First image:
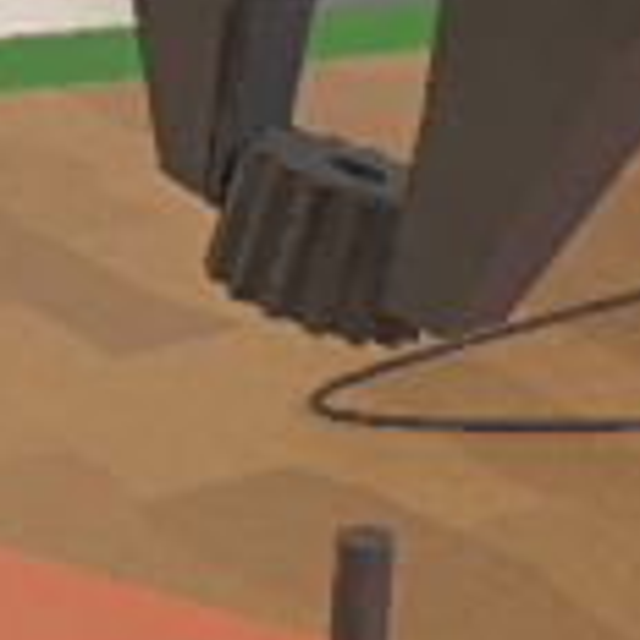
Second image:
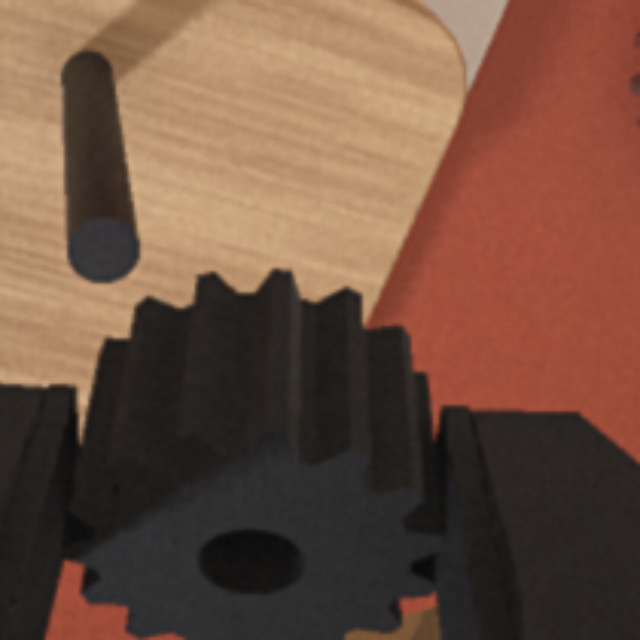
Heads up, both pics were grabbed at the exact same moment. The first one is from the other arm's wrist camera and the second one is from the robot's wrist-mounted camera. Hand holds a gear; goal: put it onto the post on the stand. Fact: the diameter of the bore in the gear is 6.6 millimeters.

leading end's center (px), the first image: (312,300)
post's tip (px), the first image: (365,536)
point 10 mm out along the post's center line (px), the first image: (371,446)
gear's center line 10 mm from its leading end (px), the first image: (343,209)
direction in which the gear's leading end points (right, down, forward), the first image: [-0.30, 0.84, 0.44]
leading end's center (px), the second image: (260,400)
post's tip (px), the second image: (103,251)
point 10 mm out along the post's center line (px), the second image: (109,309)
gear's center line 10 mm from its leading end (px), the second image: (254,510)
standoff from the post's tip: 23 mm
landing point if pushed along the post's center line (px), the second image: (217,250)
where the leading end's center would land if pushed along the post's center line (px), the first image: (300,508)
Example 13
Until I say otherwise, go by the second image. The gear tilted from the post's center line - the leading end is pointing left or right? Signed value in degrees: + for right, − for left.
12
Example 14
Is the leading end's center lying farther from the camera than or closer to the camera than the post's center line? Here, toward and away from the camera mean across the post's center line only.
farther
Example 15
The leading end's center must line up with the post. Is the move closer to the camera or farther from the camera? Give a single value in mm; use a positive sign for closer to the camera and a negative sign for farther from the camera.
2
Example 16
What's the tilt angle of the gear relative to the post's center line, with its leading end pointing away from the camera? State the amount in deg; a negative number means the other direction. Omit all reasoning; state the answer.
-9
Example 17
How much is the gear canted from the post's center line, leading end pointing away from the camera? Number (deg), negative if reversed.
-9
